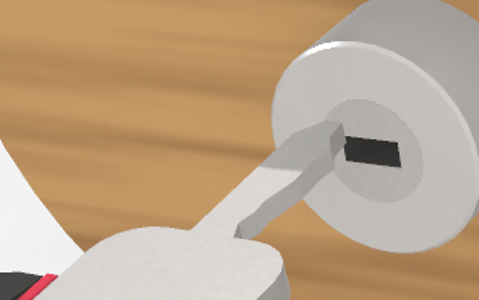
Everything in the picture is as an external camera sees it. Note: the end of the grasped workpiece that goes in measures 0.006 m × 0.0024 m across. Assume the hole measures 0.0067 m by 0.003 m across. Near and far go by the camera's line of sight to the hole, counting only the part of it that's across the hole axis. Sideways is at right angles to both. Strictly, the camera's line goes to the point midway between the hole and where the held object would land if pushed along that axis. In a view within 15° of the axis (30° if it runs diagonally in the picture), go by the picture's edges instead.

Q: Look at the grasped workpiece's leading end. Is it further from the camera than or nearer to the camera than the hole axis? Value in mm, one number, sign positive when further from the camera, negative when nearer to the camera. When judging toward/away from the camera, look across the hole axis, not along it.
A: -3.4
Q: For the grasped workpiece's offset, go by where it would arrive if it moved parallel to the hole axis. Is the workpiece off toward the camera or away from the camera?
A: toward the camera
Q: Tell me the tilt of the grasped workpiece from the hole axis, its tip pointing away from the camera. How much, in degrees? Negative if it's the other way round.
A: -3
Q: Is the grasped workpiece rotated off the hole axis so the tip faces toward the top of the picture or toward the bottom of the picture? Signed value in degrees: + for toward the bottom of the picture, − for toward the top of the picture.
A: -1
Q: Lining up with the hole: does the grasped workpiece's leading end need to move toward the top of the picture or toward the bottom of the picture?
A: down
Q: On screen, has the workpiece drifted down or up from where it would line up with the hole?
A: Up
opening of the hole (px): [371, 151]
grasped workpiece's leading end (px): [336, 131]
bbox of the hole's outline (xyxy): [341, 135, 401, 168]
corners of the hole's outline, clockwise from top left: [341, 135], [397, 141], [401, 168], [346, 160]
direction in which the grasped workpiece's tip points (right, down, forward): [0.47, -0.50, 0.73]
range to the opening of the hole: 21.2 cm
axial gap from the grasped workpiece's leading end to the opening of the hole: 5.6 mm
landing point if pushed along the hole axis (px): [363, 106]
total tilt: 3 degrees
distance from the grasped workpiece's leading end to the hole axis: 5.2 mm
